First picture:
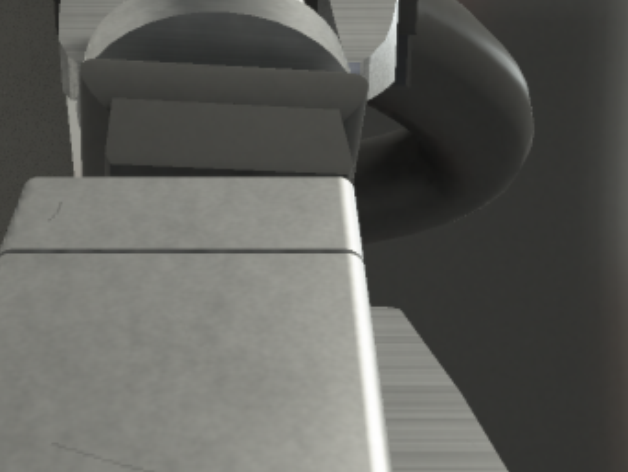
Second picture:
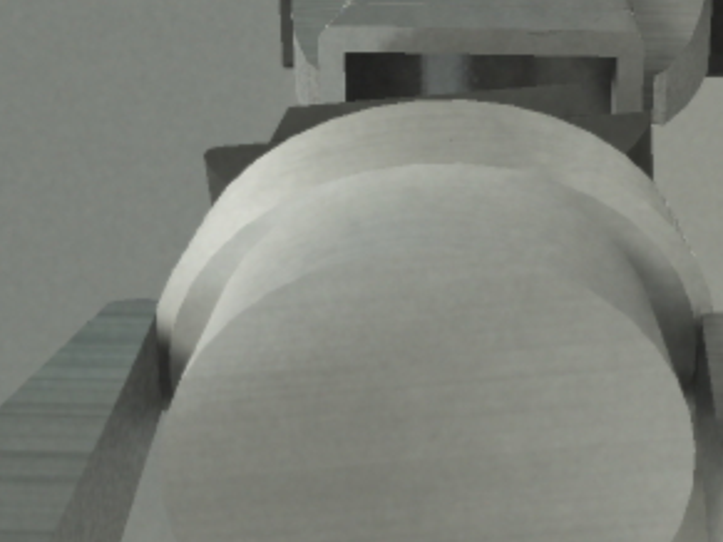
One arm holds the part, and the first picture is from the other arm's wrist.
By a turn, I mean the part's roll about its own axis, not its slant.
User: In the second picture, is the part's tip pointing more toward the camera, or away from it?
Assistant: away
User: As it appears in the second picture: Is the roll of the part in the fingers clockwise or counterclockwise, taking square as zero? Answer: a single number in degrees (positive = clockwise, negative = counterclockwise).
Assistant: -5
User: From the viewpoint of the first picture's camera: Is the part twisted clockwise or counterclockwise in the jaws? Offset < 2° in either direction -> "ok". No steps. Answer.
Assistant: clockwise
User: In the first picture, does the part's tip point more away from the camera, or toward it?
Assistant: toward
